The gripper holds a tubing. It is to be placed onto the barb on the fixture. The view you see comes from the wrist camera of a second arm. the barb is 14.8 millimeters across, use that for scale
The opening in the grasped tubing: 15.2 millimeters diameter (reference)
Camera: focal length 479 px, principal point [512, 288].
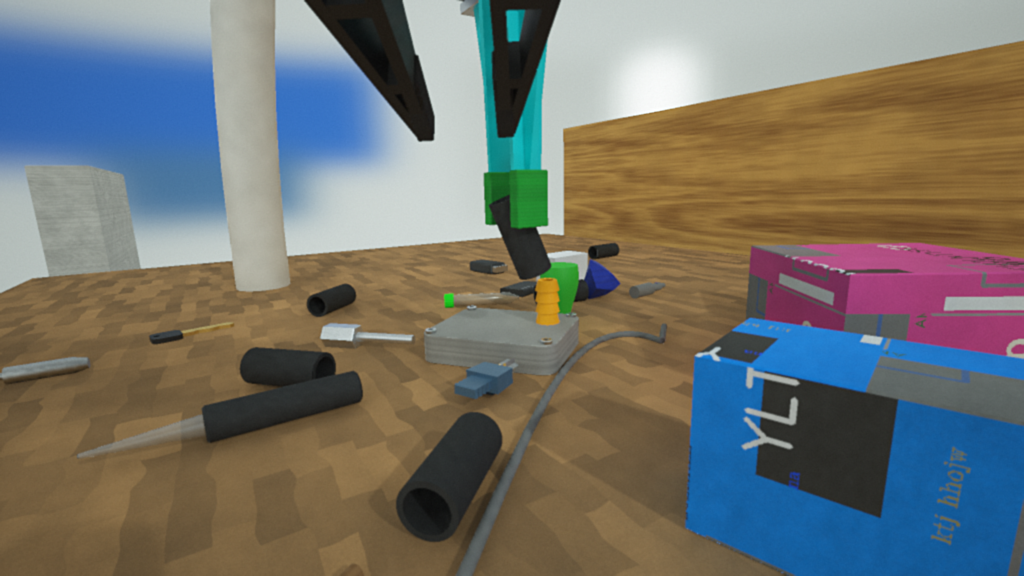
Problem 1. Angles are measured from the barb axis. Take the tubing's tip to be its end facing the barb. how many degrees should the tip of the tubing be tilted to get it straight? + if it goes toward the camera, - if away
+8.1°
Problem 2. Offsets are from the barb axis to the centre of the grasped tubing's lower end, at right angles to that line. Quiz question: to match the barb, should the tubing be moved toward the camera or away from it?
Away from it
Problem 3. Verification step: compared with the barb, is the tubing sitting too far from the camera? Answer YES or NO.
NO
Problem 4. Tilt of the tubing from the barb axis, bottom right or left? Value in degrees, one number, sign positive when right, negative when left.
20.3
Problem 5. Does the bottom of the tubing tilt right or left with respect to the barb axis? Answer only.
right
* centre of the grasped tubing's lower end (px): [535, 272]
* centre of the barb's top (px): [547, 279]
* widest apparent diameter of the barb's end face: 19 px
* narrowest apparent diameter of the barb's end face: 4 px
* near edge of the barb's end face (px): [547, 281]
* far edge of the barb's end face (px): [547, 278]
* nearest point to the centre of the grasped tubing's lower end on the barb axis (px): [546, 264]
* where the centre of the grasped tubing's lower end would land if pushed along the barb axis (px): [535, 288]
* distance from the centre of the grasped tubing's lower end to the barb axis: 27 mm
